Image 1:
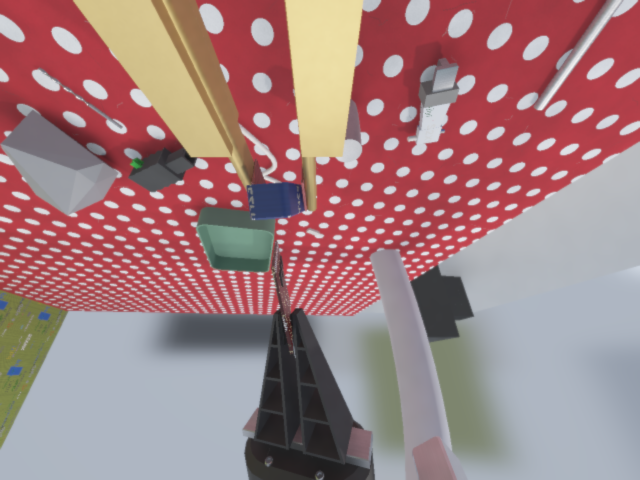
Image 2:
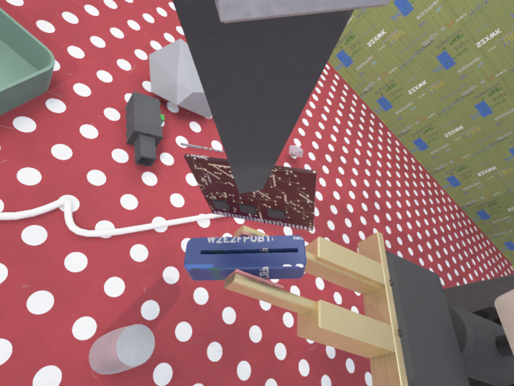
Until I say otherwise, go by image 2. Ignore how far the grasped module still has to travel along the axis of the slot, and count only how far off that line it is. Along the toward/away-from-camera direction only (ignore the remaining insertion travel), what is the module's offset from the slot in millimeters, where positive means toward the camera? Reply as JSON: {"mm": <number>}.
{"mm": -5.8}

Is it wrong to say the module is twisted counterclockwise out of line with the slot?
Yes

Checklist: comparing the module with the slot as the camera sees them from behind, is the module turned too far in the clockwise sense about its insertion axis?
Yes

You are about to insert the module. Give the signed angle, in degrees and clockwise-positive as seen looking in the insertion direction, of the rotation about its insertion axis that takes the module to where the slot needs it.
-15°

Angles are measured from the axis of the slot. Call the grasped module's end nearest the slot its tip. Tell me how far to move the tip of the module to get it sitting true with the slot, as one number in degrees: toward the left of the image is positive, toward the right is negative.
5°

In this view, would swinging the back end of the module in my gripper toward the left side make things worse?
Yes

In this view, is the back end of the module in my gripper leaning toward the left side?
Yes

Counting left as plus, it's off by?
-8.3 mm

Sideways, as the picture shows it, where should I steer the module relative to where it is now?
Further left

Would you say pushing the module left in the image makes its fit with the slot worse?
No

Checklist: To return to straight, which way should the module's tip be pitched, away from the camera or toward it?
The tip should be pitched 4° toward the camera.

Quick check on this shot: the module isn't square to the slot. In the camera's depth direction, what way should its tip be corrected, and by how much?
Toward the camera, 4°

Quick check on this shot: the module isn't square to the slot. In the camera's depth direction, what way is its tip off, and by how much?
Away from the camera, 4°

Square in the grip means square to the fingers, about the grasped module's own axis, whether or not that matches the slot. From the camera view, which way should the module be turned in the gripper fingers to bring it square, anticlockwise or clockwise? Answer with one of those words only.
anticlockwise

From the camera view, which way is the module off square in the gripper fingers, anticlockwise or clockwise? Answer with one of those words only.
clockwise
